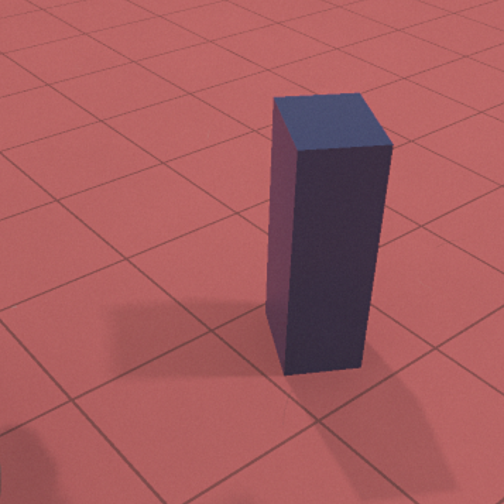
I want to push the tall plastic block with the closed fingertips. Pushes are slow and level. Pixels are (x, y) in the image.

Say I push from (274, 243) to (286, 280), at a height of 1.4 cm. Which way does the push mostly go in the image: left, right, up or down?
down

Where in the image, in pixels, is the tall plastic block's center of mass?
(320, 240)

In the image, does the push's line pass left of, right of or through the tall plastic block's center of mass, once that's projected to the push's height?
Left of it

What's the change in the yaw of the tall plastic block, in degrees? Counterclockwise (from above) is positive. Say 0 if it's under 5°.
28
